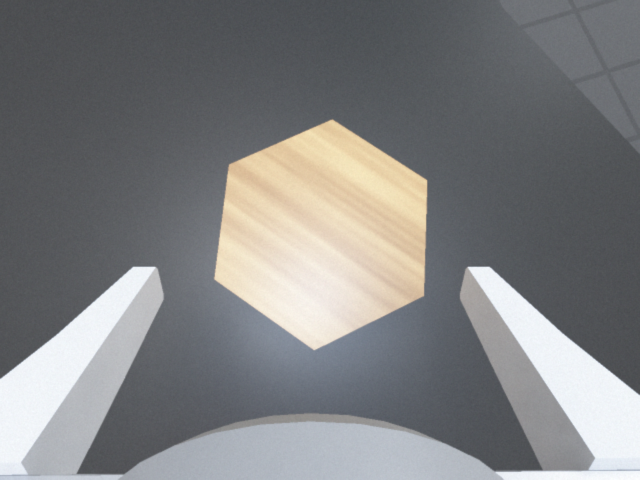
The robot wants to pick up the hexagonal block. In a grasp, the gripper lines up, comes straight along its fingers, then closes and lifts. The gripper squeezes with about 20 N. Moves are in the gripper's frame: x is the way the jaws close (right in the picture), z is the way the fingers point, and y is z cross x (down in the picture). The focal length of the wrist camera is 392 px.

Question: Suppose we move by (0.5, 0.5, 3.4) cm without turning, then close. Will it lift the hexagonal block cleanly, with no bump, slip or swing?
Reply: Yes
